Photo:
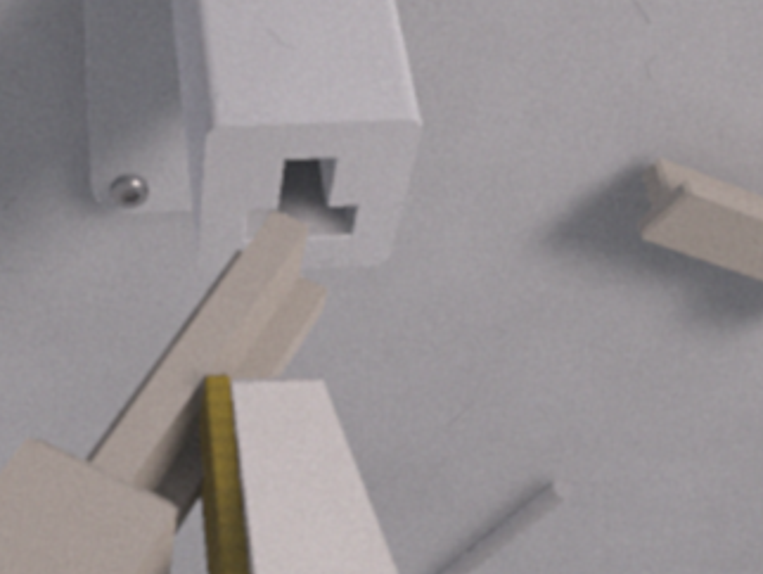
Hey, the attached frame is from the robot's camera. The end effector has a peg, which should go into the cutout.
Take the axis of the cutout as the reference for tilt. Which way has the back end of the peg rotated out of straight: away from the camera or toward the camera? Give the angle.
Toward the camera, 11°
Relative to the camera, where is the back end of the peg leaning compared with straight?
Toward the camera
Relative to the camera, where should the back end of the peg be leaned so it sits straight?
Away from the camera
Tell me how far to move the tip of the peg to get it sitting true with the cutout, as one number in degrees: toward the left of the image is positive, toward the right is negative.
31°
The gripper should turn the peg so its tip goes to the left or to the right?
So the tip goes to the left.
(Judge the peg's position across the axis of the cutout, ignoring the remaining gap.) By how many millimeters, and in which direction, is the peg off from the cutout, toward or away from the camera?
3.3 mm toward the camera
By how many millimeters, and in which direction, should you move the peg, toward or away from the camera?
3.3 mm away from the camera
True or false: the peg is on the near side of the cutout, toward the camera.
True
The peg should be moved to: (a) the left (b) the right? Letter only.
b
